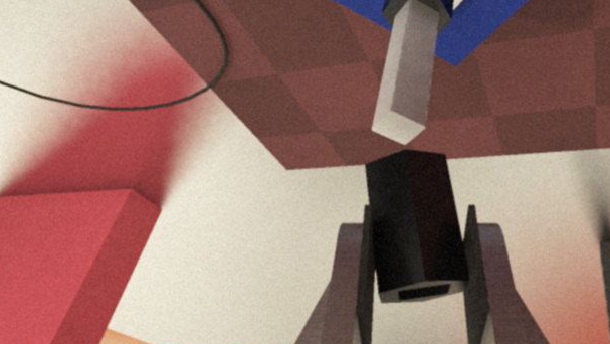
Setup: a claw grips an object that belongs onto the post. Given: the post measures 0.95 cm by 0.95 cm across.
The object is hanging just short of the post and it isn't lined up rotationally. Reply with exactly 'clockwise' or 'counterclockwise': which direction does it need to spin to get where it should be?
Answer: clockwise

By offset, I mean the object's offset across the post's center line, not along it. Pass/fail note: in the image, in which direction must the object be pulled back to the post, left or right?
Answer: Left

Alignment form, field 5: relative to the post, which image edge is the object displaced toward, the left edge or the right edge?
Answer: Right edge

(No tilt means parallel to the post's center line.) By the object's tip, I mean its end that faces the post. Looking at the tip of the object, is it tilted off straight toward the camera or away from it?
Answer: Toward

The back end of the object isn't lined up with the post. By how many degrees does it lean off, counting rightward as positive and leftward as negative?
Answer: +15°
